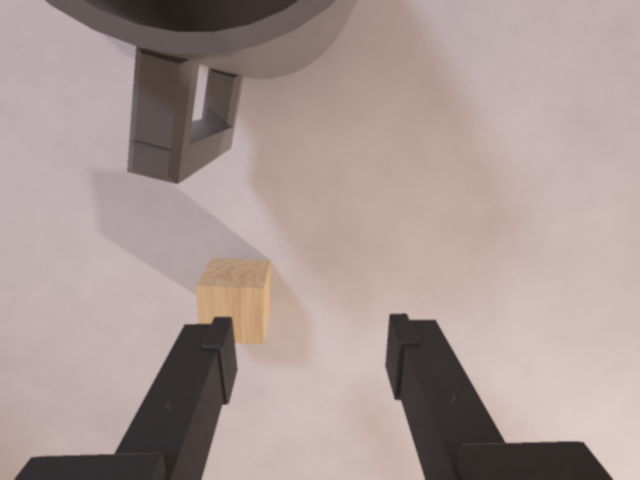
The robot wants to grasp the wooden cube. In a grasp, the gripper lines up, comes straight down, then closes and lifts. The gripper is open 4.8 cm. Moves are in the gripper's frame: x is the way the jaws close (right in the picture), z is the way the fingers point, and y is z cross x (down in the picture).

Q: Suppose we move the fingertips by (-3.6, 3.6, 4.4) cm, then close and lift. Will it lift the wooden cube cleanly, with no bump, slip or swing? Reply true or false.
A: false

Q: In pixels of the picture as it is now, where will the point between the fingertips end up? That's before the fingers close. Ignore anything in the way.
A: (233, 349)
